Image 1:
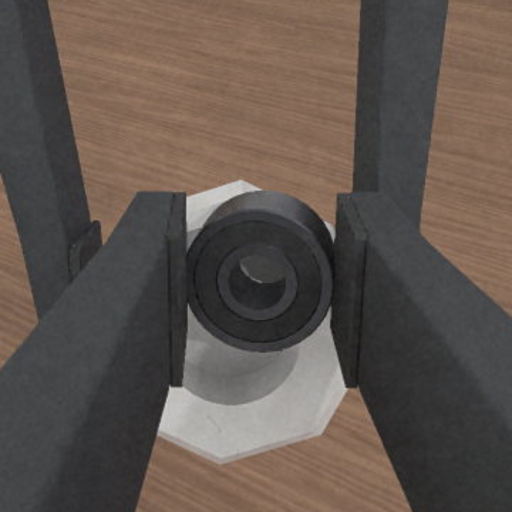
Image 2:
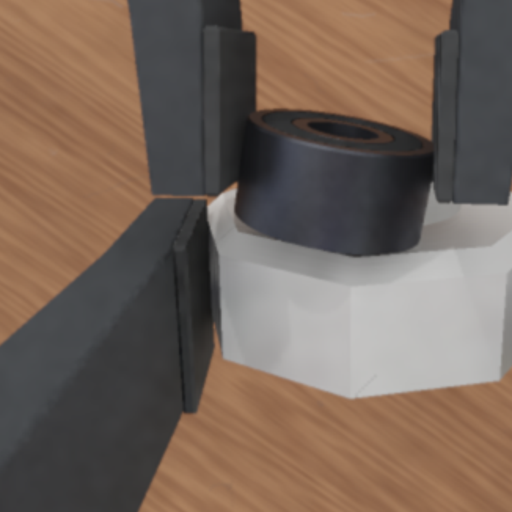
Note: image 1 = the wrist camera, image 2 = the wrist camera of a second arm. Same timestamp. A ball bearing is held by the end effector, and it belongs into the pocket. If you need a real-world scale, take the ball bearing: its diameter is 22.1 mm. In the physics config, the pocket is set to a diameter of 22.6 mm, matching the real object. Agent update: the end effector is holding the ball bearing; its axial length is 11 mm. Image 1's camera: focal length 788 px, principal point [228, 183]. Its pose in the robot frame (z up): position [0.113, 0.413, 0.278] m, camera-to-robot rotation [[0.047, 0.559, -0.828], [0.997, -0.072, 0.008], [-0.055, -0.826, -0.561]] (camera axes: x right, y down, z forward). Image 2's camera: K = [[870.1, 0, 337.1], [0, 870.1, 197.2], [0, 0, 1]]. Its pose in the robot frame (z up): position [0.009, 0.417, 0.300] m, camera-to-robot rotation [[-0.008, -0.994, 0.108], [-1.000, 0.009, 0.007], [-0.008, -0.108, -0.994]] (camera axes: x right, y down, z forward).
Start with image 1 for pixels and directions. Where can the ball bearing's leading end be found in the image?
[265, 258]
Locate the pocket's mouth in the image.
[231, 341]
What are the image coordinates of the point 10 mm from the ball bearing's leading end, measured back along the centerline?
[257, 280]
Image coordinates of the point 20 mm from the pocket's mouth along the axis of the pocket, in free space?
[232, 397]
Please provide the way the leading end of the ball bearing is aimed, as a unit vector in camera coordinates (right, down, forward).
[0.15, -0.23, 0.96]
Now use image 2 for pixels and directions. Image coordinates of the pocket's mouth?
[376, 201]
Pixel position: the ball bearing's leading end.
[327, 221]
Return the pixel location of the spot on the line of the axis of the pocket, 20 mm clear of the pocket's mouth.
[379, 50]
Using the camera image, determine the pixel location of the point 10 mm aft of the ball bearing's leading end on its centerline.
[341, 138]
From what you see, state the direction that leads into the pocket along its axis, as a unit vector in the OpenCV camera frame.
[-0.01, 0.96, 0.29]
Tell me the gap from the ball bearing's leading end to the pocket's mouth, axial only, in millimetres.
2 mm
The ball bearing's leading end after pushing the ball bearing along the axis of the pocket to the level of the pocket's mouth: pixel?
[327, 236]
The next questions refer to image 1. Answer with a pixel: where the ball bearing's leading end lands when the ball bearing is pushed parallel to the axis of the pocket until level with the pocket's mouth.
[264, 254]
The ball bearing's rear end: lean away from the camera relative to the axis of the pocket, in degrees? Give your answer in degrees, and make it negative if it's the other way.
2
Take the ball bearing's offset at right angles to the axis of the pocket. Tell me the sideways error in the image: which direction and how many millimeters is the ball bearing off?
Right, 7 mm
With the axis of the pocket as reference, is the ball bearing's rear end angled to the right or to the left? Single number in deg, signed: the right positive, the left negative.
-9
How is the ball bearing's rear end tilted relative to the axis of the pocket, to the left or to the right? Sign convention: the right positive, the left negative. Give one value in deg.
-9
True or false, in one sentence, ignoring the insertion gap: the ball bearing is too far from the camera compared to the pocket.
False, it is not too far from the camera.
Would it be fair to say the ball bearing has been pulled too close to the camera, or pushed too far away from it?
pulled
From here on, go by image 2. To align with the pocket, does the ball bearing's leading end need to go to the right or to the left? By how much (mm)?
Right, 6 mm
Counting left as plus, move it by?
-6 mm
